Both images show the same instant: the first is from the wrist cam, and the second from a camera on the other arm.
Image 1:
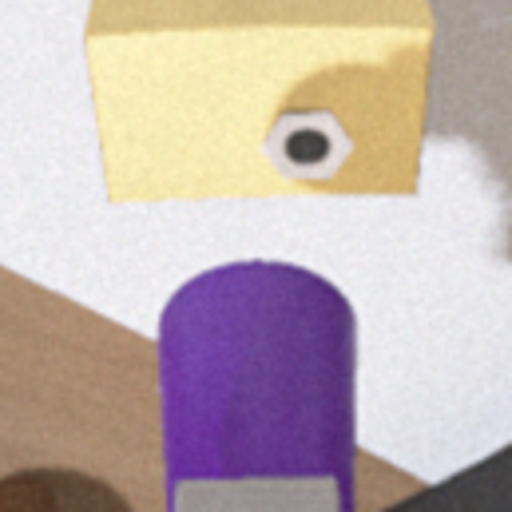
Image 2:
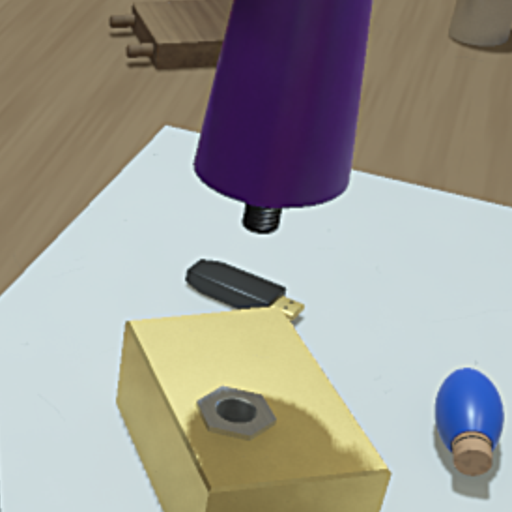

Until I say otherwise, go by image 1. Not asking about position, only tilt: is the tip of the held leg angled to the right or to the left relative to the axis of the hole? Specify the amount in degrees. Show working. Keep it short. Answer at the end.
Tip at [256, 279]
30 mm back along its center line: [259, 417]
If it were straight, that would be at [259, 417]
The difference has a component of 0.0 px to the left
At about 6.99 px/mm, that's 0.0 / 6.99 = 0.0 mm
Its tail end leans asin(0.0 / 30) = 0° that way
Answer: 0 degrees
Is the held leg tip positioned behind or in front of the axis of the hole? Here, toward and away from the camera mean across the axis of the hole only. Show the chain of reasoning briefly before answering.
Image 1: tip at [256, 279], hole at [307, 147]
Image 2: tip at [260, 225], hole at [236, 409]
Let g be the gap along the axis, d the offset away from image 1's camera, and s the offset to the right in image 1
s ≈ -10.0 mm
In image 1 it looks 20.8 mm out along the axis: 0.56 g + 0.83 d + 0.04 s = 20.8
In image 2 it looks 39.0 mm out along the axis: 0.79 g - 0.29 d - 0.54 s = 39.0
Solving: g = 41.6 mm, d = -2.5 mm
Answer: In front
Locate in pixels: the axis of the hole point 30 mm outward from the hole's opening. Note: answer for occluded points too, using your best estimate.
[315, 244]
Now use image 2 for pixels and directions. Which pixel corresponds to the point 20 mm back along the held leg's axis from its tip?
[276, 139]
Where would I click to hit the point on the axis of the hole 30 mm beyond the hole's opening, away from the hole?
[257, 299]
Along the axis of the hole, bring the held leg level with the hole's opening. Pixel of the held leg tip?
[230, 381]
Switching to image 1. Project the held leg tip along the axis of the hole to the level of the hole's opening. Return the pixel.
[254, 138]
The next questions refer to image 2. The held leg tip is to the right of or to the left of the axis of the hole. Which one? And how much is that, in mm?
Left, 2.3 mm
